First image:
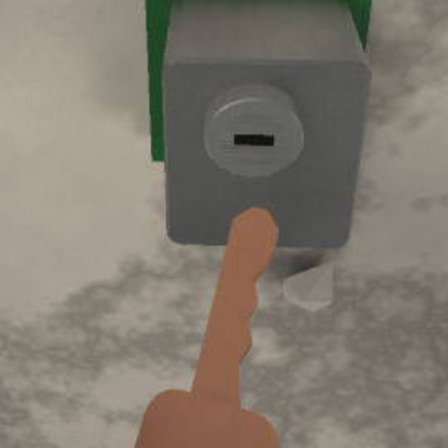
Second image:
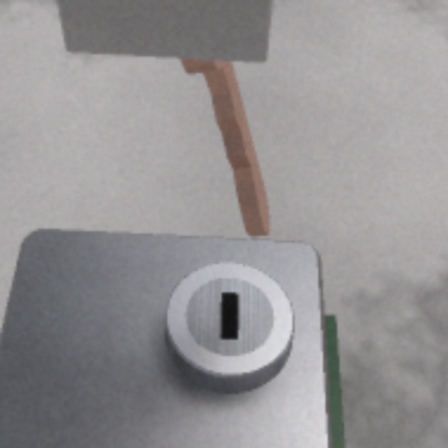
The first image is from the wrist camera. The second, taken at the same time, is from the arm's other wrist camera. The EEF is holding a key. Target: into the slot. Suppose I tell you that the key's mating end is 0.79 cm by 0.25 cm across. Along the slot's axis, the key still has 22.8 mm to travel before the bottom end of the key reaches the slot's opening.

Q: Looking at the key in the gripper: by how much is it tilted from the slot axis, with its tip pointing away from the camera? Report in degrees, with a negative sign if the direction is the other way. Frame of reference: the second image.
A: -13
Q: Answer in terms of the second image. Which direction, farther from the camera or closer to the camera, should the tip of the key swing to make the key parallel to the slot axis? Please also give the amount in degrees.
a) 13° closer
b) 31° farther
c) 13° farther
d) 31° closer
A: c
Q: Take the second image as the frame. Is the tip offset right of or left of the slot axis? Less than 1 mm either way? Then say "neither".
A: right
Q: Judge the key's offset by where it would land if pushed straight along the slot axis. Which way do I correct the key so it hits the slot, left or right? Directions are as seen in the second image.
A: left
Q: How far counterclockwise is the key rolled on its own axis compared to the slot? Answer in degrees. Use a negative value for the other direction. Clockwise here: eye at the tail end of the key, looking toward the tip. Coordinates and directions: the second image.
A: -1
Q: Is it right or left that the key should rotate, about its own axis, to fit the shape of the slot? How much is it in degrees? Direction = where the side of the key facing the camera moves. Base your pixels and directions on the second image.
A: right, 1°
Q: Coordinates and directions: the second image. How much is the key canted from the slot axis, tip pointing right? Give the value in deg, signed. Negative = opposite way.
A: +16
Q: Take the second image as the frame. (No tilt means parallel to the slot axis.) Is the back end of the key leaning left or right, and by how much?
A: Left, 16°
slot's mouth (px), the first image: (253, 139)
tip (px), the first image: (259, 211)
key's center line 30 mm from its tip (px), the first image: (217, 408)
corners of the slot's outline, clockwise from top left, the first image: (233, 133), (274, 134), (273, 146), (233, 145)
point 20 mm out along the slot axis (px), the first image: (258, 214)
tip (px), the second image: (261, 230)
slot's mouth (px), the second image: (229, 315)
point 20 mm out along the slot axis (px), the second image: (234, 241)
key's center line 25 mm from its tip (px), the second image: (219, 78)
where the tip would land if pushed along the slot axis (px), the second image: (252, 316)
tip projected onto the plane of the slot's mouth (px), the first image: (254, 126)
